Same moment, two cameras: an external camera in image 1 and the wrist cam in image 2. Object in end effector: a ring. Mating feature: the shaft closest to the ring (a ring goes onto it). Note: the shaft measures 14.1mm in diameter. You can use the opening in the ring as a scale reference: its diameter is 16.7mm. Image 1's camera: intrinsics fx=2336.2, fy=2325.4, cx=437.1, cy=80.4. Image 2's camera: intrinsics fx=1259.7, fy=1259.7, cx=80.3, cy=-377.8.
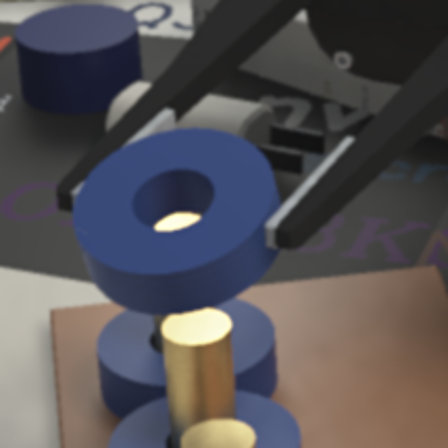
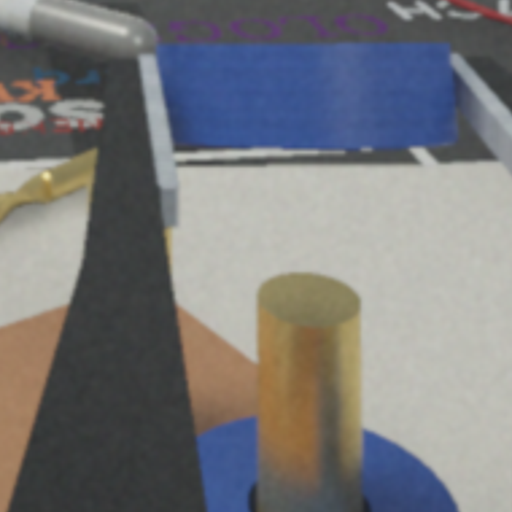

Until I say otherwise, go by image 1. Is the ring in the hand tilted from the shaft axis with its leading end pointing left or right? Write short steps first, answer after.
Leading end at (186, 241)
10 mm back along its center line: (175, 207)
If it were straight, that would be at (182, 197)
The difference has a component of 7.6 px left
At about 5.05 px/mm, that's 7.6 / 5.05 = 1.5 mm
Its upper end leans asin(1.5 / 10) = 9° that way, so its leading end points right
=> Right
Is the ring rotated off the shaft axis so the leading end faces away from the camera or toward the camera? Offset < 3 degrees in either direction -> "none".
Away
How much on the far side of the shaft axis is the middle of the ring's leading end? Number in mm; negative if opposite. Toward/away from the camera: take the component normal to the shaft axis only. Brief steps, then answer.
Image 1: leading end at (186, 241), shaft at (196, 326)
Image 2: leading end at (305, 139), shaft at (308, 298)
Let g be the gap along the axis, d the offset away from image 1's camera, and s the offset to the right in image 1
s ≈ -0.7 mm
In image 1 it looks 17.2 mm out along the axis: 0.86 g + 0.51 d = 17.2
In image 2 it looks 19.3 mm out along the axis: 0.89 g - 0.36 d - 0.29 s = 19.3
Solving: g = 20.9 mm, d = -1.5 mm
=> -1.5
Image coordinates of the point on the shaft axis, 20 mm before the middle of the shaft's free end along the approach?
(189, 241)
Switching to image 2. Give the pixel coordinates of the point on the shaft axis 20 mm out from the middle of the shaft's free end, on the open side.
(308, 151)
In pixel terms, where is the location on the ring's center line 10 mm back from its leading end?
(301, 62)
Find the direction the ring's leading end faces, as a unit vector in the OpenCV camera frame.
[0.00, 0.95, -0.32]
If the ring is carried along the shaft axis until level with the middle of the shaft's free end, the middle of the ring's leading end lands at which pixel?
(305, 291)
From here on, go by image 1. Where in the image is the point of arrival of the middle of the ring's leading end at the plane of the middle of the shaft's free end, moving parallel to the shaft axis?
(192, 330)
